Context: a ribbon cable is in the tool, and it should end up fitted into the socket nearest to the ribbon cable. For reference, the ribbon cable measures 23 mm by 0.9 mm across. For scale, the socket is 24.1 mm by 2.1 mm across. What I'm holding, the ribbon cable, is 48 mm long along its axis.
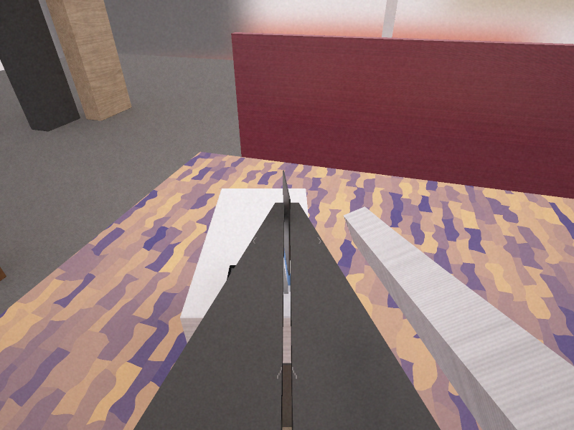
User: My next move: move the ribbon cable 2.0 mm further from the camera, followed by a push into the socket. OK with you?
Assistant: Not yet. Roll the ribbon cable 6.2° clockwise, as seen from its top. Then make that move, and slide it straight in.
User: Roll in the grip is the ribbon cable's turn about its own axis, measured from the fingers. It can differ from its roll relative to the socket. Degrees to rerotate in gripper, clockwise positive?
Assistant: +6.2°
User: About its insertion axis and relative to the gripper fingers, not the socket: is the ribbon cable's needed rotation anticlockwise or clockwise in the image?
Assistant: clockwise
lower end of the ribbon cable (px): (286, 273)
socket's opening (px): (286, 274)
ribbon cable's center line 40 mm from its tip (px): (286, 201)
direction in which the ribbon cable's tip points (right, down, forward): [0.00, 0.82, 0.57]
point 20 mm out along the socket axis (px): (286, 241)
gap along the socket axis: 2.4 mm
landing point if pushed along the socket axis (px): (286, 277)
